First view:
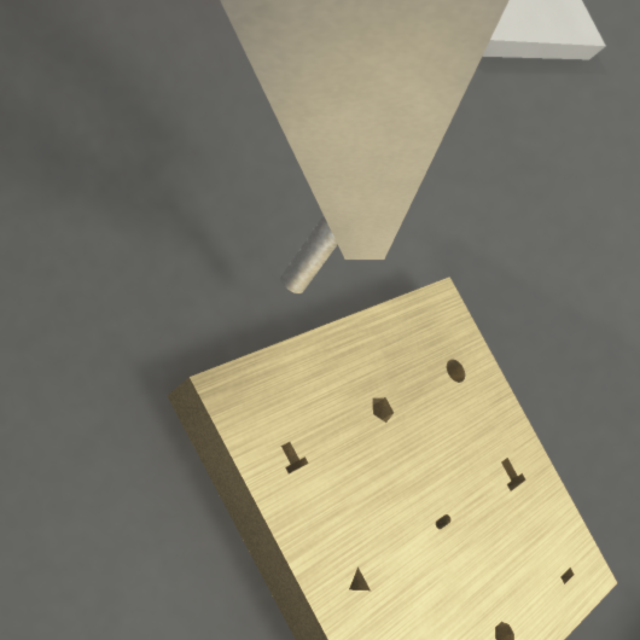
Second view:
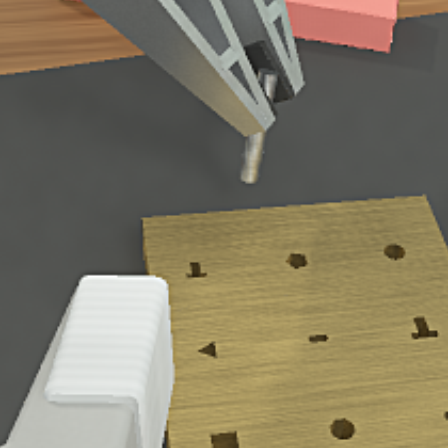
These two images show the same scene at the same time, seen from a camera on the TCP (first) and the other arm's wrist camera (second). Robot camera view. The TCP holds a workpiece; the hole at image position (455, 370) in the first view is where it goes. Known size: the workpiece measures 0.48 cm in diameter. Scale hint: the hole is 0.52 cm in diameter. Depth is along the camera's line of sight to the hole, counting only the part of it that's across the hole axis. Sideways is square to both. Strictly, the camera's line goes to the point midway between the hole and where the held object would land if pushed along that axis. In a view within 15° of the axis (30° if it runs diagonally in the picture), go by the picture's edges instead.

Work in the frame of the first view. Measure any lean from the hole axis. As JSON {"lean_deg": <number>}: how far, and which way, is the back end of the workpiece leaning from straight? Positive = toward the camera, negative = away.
{"lean_deg": -12}
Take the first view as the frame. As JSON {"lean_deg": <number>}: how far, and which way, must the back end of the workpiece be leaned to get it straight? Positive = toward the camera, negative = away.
{"lean_deg": 12}
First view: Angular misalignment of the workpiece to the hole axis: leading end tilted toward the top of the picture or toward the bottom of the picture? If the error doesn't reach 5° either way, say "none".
Down
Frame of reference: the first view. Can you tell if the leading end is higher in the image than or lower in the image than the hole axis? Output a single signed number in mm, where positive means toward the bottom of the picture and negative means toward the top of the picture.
-31
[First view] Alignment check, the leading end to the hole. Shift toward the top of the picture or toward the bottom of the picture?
Down
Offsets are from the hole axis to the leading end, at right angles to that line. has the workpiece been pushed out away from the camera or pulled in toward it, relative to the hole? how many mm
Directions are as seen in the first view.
pulled in toward the camera, 27 mm
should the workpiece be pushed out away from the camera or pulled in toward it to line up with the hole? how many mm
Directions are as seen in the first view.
pushed out away from the camera, 27 mm
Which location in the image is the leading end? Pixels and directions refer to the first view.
(292, 283)
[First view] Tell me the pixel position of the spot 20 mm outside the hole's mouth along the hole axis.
(527, 330)
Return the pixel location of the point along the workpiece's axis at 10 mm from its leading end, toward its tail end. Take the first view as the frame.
(321, 242)
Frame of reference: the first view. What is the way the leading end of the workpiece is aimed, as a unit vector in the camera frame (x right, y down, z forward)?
[-0.54, 0.63, 0.56]
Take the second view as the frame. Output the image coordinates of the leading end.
(248, 178)
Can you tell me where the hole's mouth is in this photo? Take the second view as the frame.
(394, 251)
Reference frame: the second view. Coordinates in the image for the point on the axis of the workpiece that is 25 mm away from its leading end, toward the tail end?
(266, 84)
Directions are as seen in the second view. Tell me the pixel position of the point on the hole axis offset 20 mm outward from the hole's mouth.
(405, 188)
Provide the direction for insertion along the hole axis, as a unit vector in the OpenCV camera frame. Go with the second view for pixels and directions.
[-0.09, 0.79, 0.60]
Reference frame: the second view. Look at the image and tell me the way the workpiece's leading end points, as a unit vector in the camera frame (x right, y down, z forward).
[-0.19, 0.92, 0.33]
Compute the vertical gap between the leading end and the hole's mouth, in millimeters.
2 mm
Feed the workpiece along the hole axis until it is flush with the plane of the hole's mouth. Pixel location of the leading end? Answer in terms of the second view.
(247, 185)
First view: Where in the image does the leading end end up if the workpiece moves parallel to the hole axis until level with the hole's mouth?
(285, 289)
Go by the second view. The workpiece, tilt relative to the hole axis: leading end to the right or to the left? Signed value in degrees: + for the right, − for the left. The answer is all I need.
-5
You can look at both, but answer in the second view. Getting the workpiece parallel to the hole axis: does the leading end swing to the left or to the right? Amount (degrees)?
Right, 5°
